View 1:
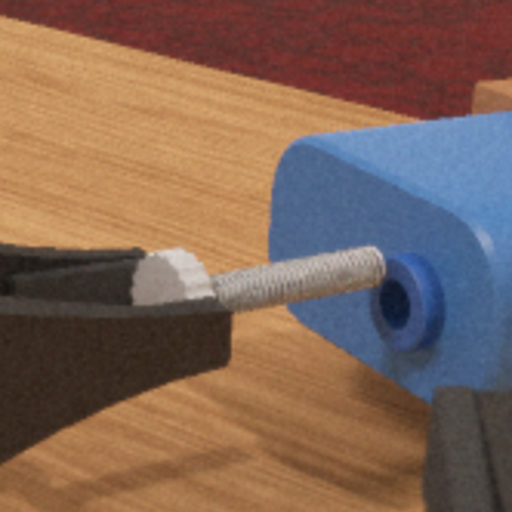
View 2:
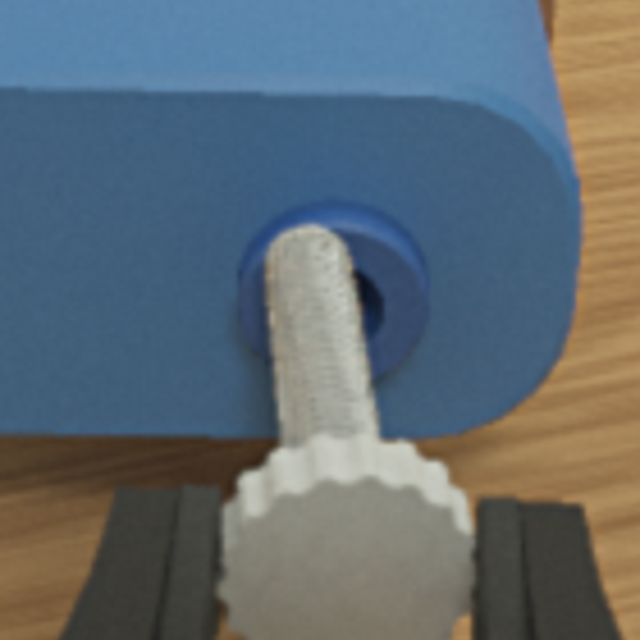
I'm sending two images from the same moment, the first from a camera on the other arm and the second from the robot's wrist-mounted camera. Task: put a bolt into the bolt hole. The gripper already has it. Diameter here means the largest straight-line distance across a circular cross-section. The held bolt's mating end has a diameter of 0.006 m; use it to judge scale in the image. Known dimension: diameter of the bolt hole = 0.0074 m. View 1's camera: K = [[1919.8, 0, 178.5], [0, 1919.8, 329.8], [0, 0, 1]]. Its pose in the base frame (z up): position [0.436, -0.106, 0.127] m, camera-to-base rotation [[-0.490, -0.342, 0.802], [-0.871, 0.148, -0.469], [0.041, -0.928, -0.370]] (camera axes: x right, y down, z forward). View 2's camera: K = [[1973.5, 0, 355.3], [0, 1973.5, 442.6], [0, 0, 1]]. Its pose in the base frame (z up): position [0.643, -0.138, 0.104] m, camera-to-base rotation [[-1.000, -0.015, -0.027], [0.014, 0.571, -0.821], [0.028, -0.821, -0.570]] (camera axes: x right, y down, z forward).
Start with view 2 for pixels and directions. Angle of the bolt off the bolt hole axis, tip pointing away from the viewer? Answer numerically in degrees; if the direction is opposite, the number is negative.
0.3
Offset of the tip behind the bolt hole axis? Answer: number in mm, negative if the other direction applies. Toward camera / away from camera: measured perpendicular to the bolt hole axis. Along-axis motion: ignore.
-5.7
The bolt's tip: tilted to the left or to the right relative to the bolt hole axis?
left
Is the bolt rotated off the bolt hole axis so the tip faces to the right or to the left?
left
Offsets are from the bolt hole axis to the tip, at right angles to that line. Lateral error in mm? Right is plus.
-1.9 mm
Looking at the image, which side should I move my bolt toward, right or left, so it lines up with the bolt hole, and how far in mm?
Right, 1.9 mm
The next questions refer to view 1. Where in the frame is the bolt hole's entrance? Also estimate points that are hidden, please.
[394, 305]
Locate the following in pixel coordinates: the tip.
[372, 266]
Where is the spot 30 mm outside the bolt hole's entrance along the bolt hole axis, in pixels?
[212, 336]
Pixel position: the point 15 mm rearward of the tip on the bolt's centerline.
[287, 282]
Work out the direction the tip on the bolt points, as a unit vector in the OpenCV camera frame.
[0.83, -0.17, 0.53]
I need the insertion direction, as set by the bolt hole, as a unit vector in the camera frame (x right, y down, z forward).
[0.87, -0.15, 0.47]
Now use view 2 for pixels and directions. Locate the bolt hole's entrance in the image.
[333, 310]
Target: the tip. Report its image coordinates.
[307, 262]
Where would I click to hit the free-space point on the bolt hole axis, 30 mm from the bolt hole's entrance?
[336, 568]
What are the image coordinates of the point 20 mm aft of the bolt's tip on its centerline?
[328, 422]
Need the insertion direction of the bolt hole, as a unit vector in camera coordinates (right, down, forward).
[-0.01, -0.57, 0.82]
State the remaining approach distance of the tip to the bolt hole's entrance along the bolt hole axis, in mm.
3.0 mm
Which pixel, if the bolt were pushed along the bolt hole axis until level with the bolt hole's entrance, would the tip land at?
[307, 241]
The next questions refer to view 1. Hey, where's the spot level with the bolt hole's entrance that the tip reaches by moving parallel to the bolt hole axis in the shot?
[390, 263]
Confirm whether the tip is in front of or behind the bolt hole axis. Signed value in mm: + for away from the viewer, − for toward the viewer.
-0.5
